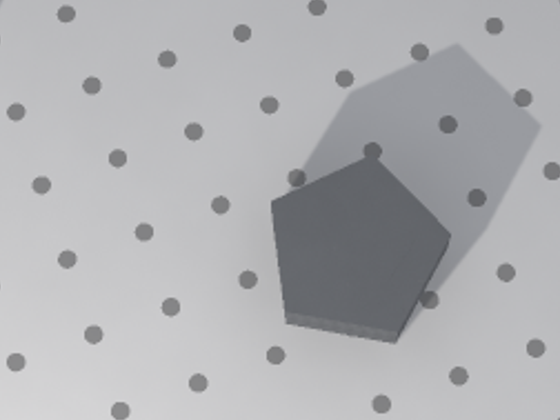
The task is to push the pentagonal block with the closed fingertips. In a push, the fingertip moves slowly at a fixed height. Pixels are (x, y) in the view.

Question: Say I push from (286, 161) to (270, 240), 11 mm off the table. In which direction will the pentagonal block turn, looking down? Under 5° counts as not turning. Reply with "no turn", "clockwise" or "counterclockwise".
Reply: counterclockwise
